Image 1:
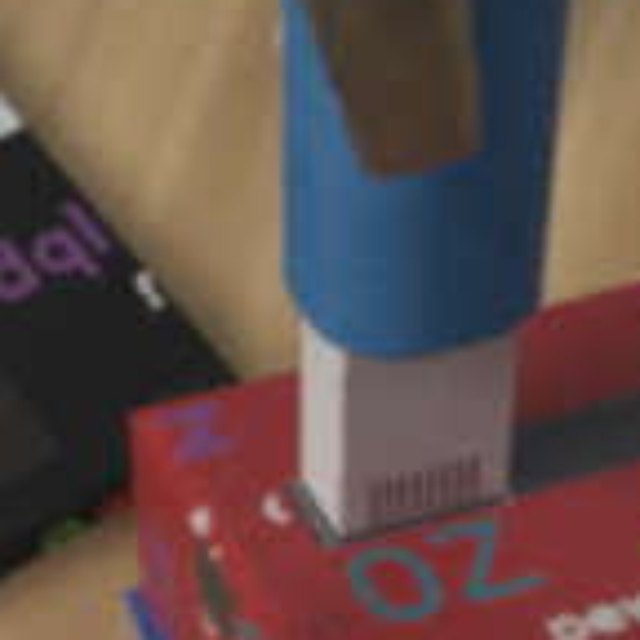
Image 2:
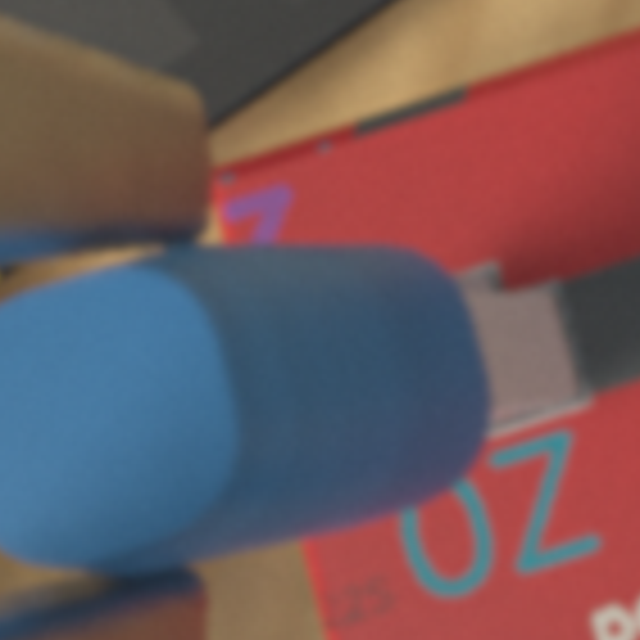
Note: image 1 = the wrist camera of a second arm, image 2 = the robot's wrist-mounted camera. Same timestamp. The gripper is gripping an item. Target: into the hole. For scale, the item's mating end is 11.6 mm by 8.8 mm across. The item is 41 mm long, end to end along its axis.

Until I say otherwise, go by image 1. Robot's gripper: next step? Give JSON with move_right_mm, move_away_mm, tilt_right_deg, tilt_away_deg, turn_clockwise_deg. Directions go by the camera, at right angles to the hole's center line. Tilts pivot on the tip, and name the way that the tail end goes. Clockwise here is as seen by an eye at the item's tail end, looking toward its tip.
{"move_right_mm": -0.1, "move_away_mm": 0.0, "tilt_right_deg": 0, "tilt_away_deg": 0, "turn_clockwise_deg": 0}
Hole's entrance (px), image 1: [401, 492]
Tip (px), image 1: [402, 489]
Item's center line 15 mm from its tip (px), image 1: [411, 291]
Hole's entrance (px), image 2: [474, 374]
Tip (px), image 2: [474, 374]
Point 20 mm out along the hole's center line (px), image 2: [310, 390]
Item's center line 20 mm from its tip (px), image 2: [311, 392]
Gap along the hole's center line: 0 mm
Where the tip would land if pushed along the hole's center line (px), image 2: [476, 374]
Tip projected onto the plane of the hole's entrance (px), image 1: [402, 492]
